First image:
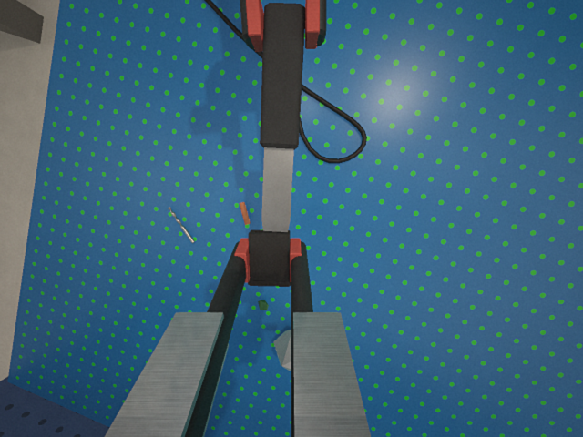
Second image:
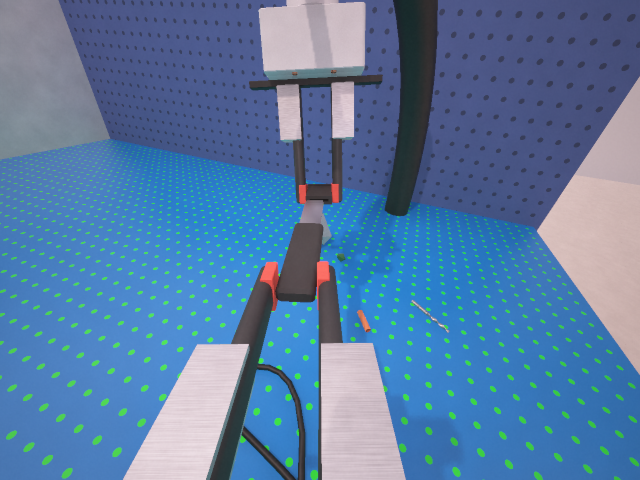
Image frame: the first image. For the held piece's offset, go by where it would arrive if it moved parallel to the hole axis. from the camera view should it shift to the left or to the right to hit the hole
to the left

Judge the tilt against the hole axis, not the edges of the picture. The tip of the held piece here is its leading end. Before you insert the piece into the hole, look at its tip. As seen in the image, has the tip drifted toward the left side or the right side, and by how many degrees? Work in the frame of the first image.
The left side, 3.1 degrees

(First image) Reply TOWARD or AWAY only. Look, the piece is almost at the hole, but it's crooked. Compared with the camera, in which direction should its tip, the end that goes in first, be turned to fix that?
AWAY

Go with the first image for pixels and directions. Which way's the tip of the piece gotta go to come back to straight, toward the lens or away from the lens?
Away

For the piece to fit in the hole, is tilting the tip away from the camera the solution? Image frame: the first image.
Yes
